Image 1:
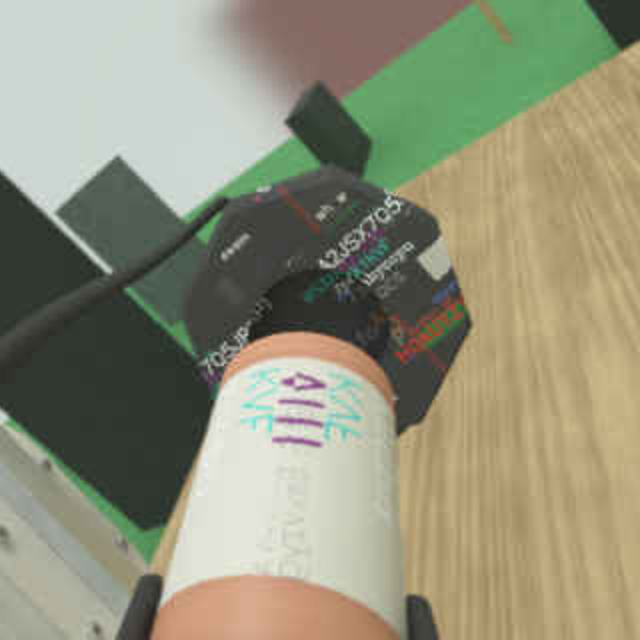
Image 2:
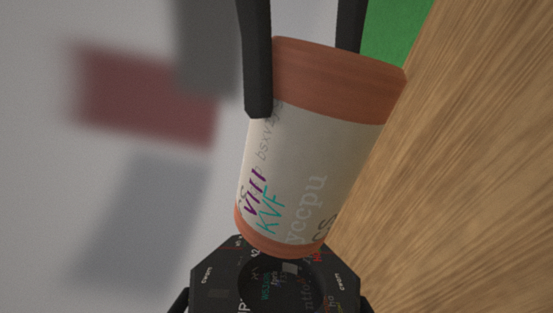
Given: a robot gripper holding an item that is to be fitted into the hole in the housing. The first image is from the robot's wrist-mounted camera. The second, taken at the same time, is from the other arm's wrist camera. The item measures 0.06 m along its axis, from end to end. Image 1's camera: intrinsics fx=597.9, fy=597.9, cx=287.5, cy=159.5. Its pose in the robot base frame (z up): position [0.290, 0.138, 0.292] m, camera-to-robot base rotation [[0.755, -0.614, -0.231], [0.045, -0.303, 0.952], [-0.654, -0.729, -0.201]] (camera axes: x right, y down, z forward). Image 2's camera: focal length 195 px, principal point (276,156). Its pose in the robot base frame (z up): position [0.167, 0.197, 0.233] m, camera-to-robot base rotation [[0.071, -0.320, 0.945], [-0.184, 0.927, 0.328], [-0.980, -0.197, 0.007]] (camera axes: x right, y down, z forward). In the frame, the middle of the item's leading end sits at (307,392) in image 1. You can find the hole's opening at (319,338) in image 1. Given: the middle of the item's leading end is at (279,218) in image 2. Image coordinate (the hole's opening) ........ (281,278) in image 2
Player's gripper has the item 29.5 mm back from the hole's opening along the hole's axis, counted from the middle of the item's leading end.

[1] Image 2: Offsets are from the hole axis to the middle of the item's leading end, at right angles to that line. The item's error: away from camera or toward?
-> Toward the camera.

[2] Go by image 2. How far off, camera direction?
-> 2.7 mm too close to the camera.

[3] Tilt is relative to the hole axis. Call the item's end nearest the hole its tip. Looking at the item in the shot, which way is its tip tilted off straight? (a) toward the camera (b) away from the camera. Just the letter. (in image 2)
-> b

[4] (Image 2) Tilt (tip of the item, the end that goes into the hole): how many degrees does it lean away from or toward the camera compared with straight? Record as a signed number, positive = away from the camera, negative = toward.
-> 18°

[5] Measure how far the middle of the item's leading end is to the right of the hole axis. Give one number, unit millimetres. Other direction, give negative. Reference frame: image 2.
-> -1.9

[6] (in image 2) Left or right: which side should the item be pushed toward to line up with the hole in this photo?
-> right

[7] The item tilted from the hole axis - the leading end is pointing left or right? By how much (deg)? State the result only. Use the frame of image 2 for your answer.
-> 12 deg left

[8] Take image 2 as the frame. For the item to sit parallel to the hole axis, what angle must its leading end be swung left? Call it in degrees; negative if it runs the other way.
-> -12
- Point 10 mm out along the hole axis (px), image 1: (320,353)
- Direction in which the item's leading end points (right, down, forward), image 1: [0.11, -0.43, 0.89]
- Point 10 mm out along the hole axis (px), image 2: (282,258)
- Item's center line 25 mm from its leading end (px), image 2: (297,166)
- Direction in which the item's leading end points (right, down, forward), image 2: [-0.23, 0.86, 0.46]
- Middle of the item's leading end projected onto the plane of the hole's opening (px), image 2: (277,283)
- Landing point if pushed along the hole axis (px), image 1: (306,339)
